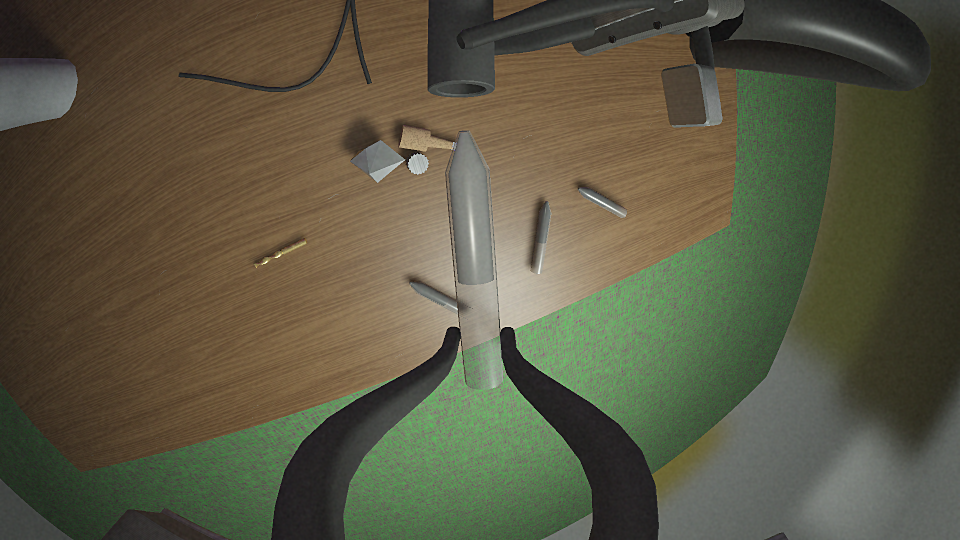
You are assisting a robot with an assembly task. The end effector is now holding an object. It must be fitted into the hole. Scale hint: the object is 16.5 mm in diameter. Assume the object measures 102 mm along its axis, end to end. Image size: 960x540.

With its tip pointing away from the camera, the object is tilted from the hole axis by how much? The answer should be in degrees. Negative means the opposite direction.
+0.5
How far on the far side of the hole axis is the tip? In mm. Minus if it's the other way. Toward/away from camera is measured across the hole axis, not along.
-2
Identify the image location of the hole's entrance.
[461, 90]
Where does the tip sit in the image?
[464, 131]
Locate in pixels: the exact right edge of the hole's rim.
[484, 90]
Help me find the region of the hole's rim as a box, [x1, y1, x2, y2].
[437, 84, 484, 95]
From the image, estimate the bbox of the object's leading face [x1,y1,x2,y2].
[458, 130, 469, 132]
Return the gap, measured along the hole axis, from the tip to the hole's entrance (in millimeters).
16 mm
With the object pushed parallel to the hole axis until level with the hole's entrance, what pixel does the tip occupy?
[463, 88]
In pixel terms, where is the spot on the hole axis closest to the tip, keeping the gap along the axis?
[461, 131]
